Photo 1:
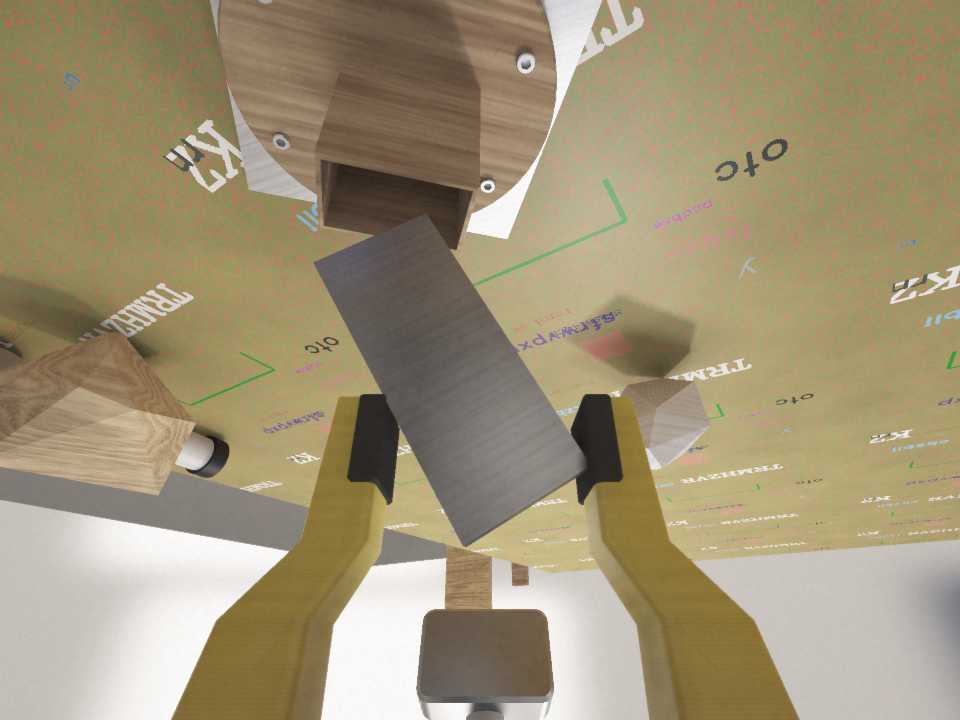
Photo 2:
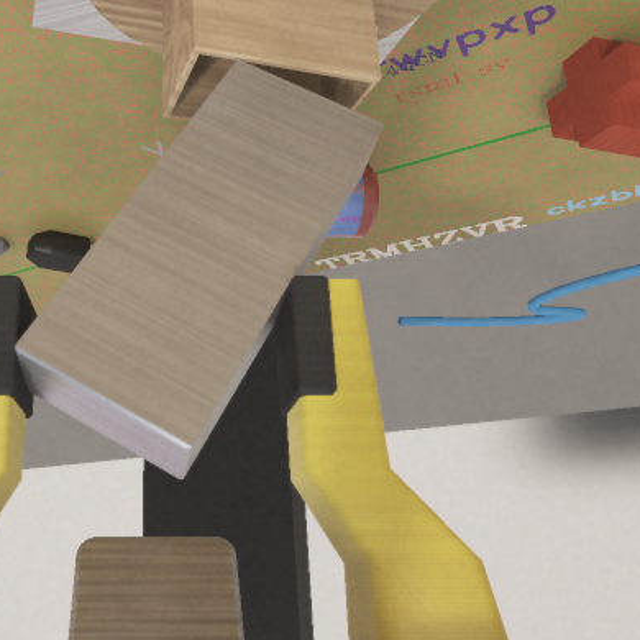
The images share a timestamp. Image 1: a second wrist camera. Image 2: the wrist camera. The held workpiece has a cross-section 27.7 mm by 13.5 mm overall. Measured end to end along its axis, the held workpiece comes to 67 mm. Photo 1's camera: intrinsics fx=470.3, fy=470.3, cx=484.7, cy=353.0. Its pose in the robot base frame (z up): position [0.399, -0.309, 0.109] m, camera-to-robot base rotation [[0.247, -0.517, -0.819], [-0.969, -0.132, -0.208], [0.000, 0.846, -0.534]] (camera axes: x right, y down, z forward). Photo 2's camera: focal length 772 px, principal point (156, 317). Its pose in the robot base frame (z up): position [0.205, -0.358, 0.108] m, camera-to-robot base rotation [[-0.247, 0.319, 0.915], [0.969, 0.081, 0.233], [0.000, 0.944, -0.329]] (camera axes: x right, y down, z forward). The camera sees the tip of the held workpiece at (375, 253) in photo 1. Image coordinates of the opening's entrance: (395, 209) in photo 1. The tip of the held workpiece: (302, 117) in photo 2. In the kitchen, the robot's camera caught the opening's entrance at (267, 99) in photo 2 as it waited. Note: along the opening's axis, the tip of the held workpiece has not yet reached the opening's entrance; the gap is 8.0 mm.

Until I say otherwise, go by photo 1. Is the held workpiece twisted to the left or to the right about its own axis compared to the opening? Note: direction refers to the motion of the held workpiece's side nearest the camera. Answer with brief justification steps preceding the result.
Across its tip, its midline runs from (322, 276) to (425, 230)
Matched to the opening, that would run from (320, 268) to (425, 239)
So it's rolled about 14° to the left
Final answer: left

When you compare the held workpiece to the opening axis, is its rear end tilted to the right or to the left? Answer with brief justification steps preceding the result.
Tip at (375, 253)
50 mm back along its center line: (481, 434)
If it were straight, that would be at (341, 455)
The difference has a component of 138.8 px to the right
At about 5.18 px/mm, that's 138.8 / 5.18 = 26.8 mm
Its rear end leans asin(26.8 / 50) = 32° that way, so its tip points to the left
Final answer: right

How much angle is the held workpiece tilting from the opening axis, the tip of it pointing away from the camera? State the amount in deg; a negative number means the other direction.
-1

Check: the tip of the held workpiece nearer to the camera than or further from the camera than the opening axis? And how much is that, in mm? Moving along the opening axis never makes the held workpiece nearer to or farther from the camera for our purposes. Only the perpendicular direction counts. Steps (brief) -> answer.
Photo 1: tip at (375, 253), opening at (395, 209)
Photo 2: tip at (302, 117), opening at (267, 99)
Let g be the gap along the axis, d the offset away from photo 1's camera, and s the offset to the right in photo 1
s ≈ -2.9 mm
In photo 1 it looks 10.8 mm out along the axis: 0.67 g + 0.75 d + 0.01 s = 10.8
In photo 2 it looks 3.6 mm out along the axis: 0.82 g - 0.51 d - 0.25 s = 3.6
Solving: g = 8.0 mm, d = 7.3 mm
Final answer: 7.3 mm further
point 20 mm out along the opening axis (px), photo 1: (385, 273)
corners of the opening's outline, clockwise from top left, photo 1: (320, 159), (473, 191), (456, 250), (323, 225)
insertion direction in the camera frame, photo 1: [0.00, -0.85, 0.53]
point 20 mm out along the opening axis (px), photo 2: (273, 194)
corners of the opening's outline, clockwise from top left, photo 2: (199, 54), (372, 83), (325, 138), (170, 115)
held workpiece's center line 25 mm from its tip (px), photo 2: (237, 212)
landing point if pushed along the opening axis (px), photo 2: (299, 79)
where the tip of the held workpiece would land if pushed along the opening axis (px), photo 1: (379, 229)
